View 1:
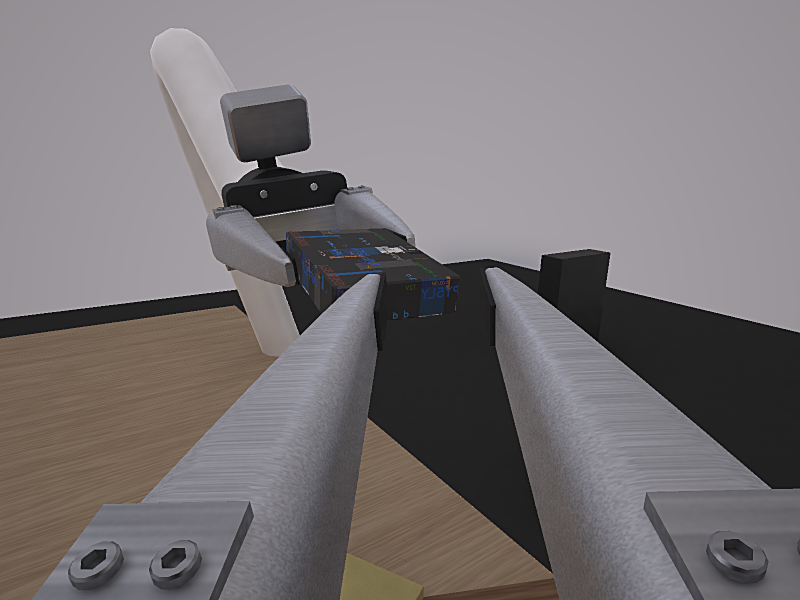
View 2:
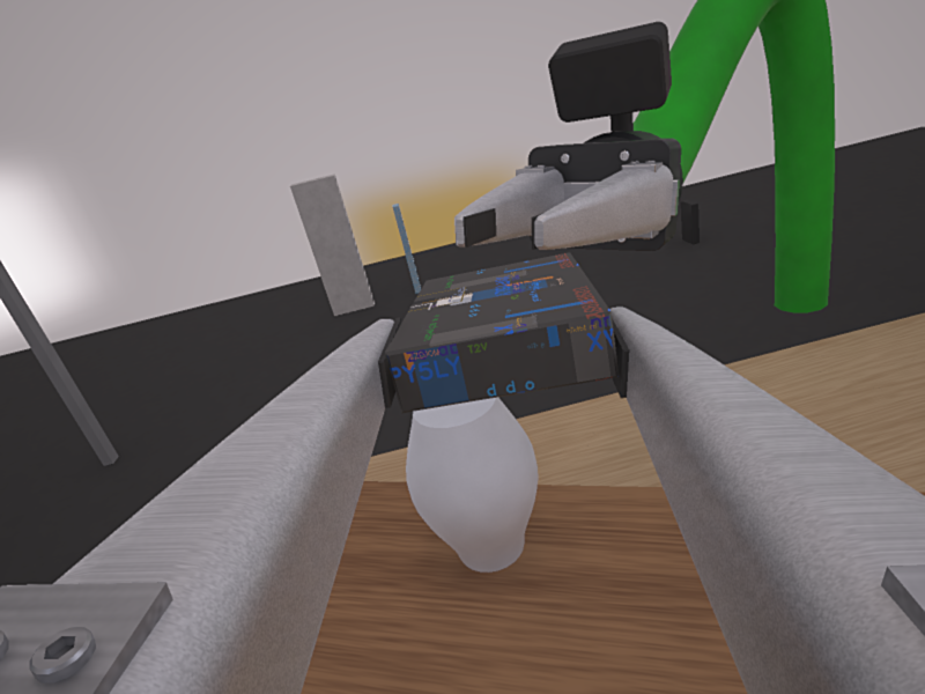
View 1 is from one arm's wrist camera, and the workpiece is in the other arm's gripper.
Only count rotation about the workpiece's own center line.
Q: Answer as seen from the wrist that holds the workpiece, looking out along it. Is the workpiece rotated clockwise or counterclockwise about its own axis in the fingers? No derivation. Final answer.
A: counterclockwise
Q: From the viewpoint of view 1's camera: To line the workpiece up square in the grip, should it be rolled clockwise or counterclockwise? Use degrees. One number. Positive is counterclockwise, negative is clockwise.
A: 8.1
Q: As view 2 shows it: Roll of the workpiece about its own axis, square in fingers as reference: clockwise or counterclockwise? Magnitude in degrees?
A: counterclockwise, 8.1°
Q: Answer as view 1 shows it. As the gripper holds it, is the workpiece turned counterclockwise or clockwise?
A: clockwise
